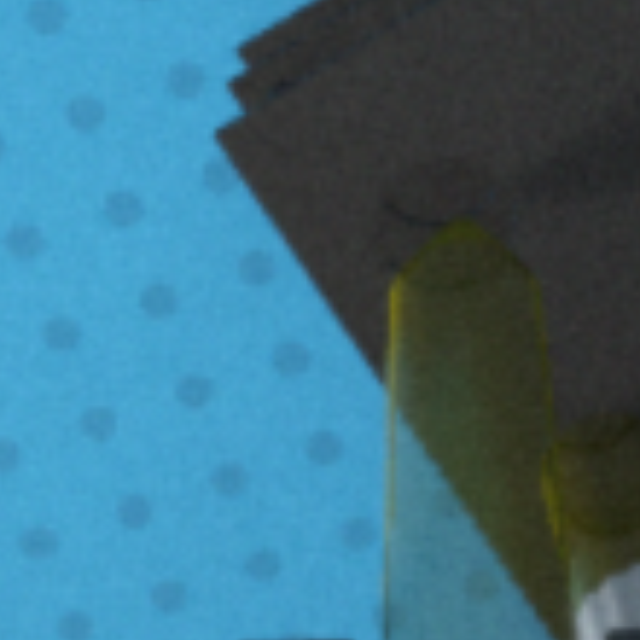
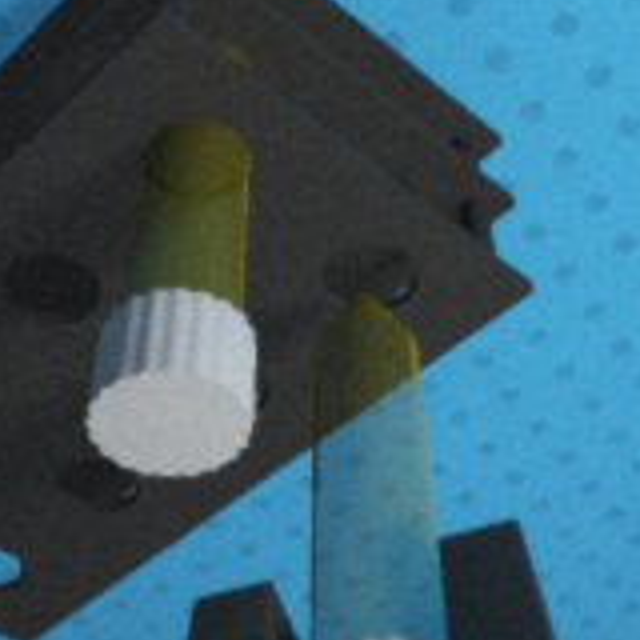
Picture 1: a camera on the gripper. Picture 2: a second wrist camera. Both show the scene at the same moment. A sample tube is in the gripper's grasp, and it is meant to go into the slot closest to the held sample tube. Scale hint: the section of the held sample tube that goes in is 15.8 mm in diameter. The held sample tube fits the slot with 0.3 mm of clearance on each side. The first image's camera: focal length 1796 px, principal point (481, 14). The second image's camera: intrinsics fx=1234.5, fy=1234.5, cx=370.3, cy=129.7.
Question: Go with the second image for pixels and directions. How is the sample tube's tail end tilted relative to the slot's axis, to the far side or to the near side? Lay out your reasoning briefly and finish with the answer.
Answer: If it were straight, the sample tube would be seen about 46° from end-on
It's seen about 33° from end-on
Its tail end leans 46 - 33 = 13° to the near side, so its tip points to the far side
=> Near side

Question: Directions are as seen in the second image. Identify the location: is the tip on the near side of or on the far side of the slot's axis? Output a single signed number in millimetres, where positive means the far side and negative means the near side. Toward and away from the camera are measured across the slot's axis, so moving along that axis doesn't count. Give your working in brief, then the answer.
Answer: The second image: tip at (363, 305), slot at (369, 278)
The first image: tip at (462, 232), slot at (446, 224)
Let g be the gap along the axis, d the offset away from the second image's camera, and s the offset to the right in the second image
s ≈ -1.3 mm
In the second image it looks 4.1 mm out along the axis: 0.7 g + 0.71 d = 4.1
In the first image it looks 1.2 mm out along the axis: 0.33 g - 0.88 d - 0.33 s = 1.2
Solving: g = 4.9 mm, d = 1.0 mm
=> 1.0
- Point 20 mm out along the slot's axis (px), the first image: (457, 288)
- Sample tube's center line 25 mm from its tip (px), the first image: (468, 368)
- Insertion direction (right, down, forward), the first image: [-0.07, -0.21, 0.97]
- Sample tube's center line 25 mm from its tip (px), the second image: (368, 400)
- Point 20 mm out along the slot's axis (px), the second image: (375, 371)
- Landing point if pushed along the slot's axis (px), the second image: (362, 283)
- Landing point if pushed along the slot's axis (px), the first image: (459, 218)
